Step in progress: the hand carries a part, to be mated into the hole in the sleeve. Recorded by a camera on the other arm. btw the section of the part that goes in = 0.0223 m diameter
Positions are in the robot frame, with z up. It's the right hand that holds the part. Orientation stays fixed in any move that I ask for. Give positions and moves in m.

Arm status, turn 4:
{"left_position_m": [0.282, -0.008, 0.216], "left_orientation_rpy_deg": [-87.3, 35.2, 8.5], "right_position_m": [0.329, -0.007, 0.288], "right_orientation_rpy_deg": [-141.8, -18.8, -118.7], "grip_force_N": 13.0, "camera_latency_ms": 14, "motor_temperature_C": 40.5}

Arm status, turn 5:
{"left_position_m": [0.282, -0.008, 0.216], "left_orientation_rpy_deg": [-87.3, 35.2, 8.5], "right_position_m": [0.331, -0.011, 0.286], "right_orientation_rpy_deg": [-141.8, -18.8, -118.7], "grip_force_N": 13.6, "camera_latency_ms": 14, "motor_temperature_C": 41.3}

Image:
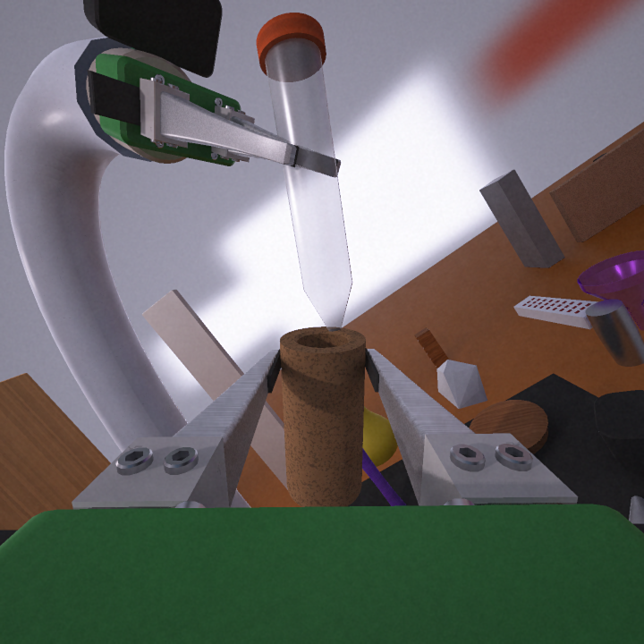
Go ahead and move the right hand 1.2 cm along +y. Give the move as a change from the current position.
[0.000, 0.012, 0.000]
